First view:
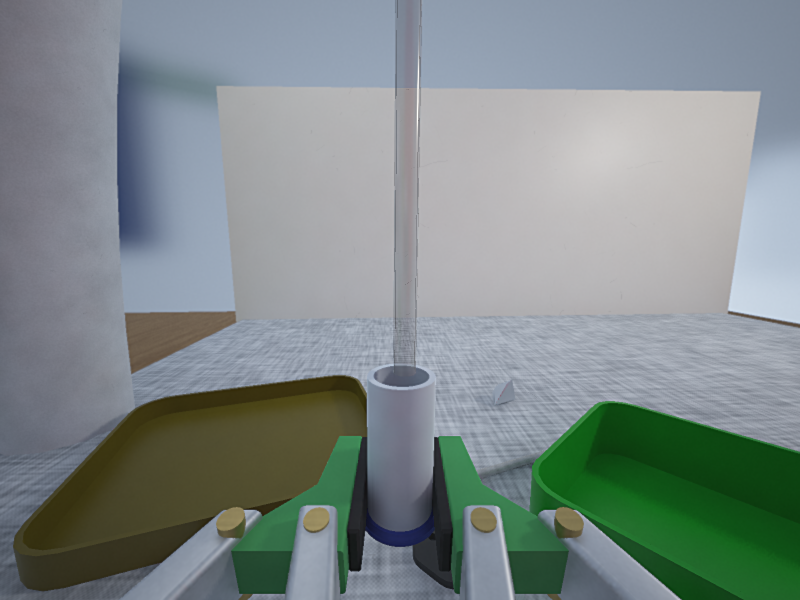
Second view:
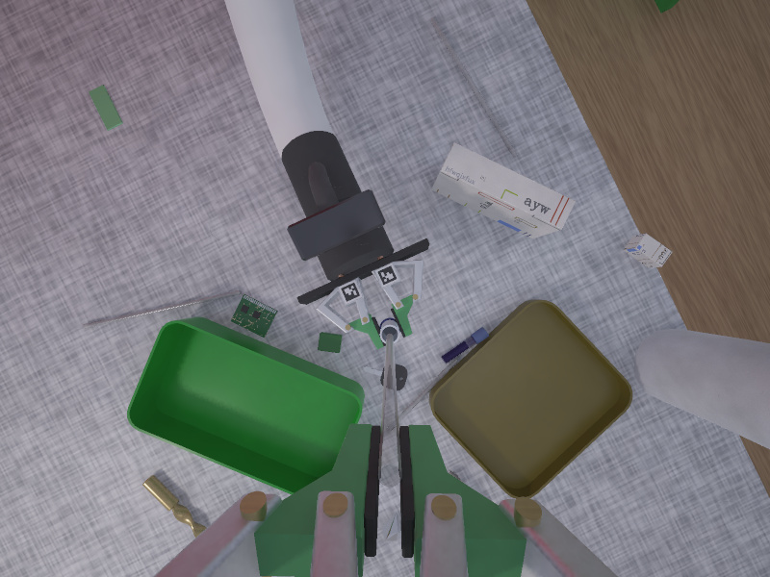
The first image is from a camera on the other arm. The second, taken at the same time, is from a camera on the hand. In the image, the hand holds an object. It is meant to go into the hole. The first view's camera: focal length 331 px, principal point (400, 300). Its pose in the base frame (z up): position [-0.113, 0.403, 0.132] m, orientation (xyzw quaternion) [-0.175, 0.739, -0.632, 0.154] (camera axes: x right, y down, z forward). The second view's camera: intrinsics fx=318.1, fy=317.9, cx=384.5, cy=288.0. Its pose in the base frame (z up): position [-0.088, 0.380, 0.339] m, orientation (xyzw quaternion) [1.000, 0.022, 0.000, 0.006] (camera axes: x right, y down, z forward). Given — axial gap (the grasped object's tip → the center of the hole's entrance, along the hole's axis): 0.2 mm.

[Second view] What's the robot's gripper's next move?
It's lined up and straight, so push it straight in.

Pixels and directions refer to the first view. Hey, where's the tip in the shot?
(404, 372)

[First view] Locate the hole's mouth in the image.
(401, 375)

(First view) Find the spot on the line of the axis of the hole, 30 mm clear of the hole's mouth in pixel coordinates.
(403, 232)

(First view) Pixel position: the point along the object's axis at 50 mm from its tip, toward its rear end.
(407, 127)

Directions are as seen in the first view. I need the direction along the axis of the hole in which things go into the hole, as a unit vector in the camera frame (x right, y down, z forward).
[-0.01, 0.99, 0.16]

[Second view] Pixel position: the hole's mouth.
(389, 334)

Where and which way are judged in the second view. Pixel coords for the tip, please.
(389, 336)

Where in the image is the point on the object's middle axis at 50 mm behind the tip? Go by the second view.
(389, 351)

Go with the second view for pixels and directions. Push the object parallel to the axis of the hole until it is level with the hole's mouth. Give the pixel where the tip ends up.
(389, 336)

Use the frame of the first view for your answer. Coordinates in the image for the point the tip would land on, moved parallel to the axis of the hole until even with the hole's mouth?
(404, 372)
